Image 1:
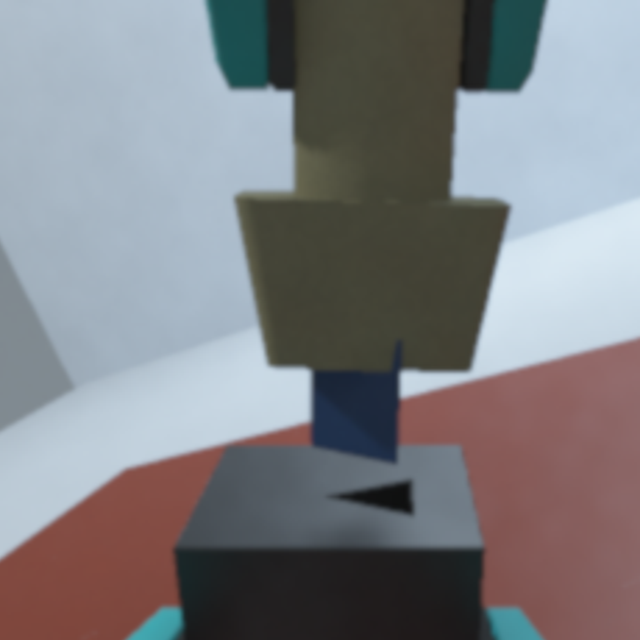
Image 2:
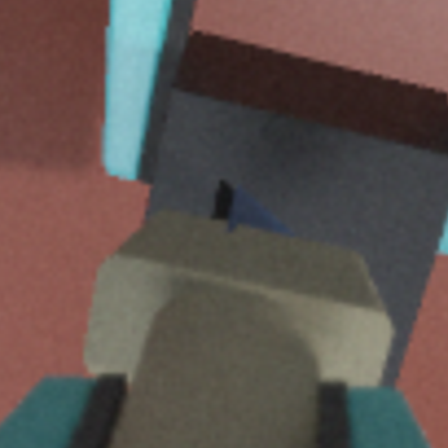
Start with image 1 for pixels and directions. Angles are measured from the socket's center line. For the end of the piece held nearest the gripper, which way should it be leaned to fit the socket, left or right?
left
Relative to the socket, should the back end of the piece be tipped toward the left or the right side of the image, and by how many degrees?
Toward the left side, 2 degrees
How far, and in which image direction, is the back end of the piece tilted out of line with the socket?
2° to the right
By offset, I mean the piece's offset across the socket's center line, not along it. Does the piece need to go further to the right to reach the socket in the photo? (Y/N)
Y
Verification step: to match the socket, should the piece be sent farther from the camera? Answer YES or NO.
YES
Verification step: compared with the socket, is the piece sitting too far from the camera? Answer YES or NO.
NO
